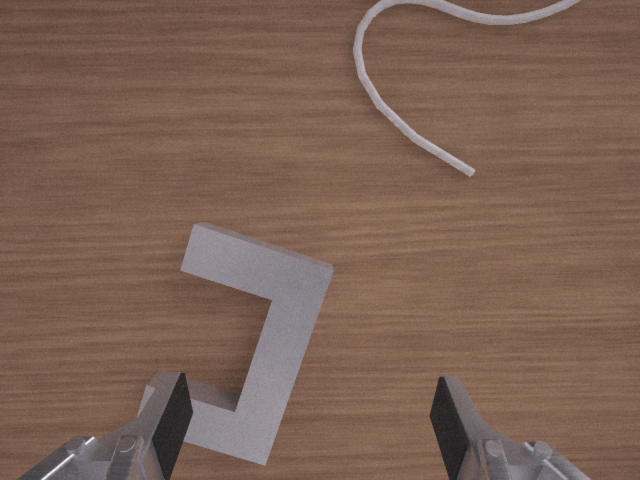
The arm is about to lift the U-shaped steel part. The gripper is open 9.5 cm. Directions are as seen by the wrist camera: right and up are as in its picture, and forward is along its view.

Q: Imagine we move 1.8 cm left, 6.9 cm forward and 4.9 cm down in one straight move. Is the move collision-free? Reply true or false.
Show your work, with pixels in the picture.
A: Path of the gripper's tip: (312, 394) to (283, 426)
Height above the table: 7.0 cm to 0.7 cm
After 6.9 cm, a finger hits the U-shaped steel part at (199, 434).
Answer: false

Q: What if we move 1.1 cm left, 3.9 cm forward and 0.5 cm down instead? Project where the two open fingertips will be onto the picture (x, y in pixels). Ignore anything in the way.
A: (196, 368) and (385, 371)

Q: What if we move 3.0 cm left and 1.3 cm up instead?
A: (112, 358) and (357, 362)
